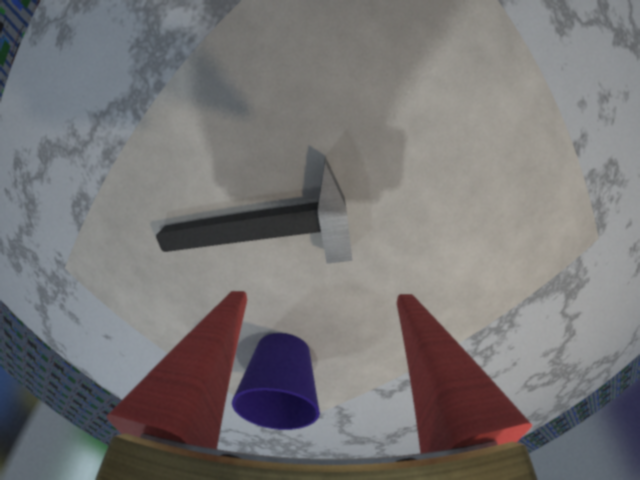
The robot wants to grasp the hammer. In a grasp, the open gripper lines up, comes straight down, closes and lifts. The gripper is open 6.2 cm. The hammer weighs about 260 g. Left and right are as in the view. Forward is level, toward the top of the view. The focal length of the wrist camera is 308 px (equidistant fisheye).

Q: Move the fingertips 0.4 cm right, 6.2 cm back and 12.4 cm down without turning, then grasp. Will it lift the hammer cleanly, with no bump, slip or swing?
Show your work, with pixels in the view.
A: Open fingertips: [291, 259] and [363, 260]
Their height above the table: 1.2 cm
Way in: clear.
The fingers overlap it by 1.0 cm from their tips.
They only catch its edge, so the first finger pushes it aside.
Answer: No
